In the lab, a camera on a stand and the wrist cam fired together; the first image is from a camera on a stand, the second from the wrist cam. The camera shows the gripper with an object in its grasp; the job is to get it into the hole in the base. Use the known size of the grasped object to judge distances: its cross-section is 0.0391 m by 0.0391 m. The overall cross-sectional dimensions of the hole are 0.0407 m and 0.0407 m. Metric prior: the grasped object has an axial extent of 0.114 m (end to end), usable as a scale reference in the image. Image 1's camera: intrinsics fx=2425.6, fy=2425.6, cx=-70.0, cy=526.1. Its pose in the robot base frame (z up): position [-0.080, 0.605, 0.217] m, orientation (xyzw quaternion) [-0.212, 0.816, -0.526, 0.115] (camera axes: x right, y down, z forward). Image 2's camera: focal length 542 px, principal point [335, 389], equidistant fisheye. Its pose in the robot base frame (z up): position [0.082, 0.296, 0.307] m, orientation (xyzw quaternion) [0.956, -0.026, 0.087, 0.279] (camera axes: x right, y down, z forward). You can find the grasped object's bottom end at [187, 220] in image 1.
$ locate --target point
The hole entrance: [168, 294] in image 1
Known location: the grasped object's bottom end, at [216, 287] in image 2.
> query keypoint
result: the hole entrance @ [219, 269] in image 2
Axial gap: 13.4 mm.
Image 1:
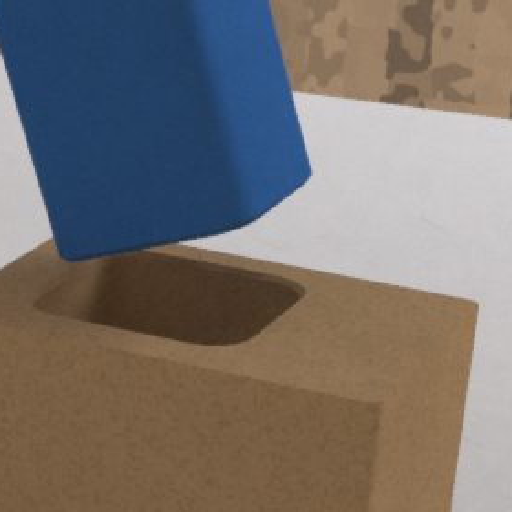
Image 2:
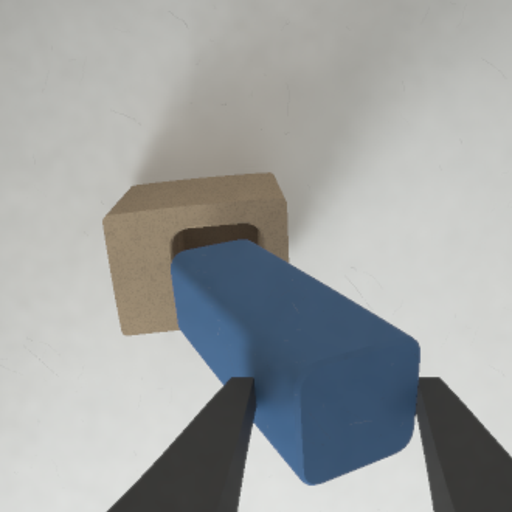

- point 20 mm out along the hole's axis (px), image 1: [176, 188]
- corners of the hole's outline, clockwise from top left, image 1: [18, 305], [111, 245], [312, 284], [231, 349]
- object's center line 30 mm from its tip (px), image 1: [144, 57]
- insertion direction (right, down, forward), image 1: [-0.03, 0.91, 0.42]
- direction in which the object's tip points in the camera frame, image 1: [0.28, 0.92, 0.26]
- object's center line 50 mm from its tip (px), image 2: [263, 328]
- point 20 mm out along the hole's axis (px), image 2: [218, 285]
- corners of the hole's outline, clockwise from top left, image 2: [169, 230], [261, 222], [266, 306], [180, 314]
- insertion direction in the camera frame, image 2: [-0.18, -0.53, 0.83]
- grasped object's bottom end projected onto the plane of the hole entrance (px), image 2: [217, 276]
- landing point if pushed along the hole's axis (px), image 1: [182, 290]
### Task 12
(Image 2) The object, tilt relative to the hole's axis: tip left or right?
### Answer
left
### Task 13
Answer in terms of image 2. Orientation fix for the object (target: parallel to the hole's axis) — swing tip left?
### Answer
no
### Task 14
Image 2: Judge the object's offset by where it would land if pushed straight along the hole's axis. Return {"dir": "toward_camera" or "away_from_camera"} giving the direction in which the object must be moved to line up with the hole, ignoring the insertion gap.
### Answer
{"dir": "toward_camera"}
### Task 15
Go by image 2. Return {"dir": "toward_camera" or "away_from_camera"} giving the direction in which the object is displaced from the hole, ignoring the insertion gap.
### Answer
{"dir": "away_from_camera"}
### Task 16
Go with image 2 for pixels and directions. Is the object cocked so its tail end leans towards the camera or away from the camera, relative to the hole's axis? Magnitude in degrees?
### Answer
towards, 4°
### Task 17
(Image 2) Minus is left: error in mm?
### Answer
-0.8 mm
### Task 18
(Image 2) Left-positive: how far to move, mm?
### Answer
-0.8 mm
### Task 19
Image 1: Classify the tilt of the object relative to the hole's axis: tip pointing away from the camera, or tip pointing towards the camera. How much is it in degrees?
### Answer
towards, 7°
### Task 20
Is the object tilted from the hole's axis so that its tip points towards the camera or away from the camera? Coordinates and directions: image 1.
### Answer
towards
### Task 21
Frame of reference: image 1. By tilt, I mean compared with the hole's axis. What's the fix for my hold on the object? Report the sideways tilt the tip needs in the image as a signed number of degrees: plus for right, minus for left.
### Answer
-19°
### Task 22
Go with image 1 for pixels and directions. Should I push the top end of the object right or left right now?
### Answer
Right
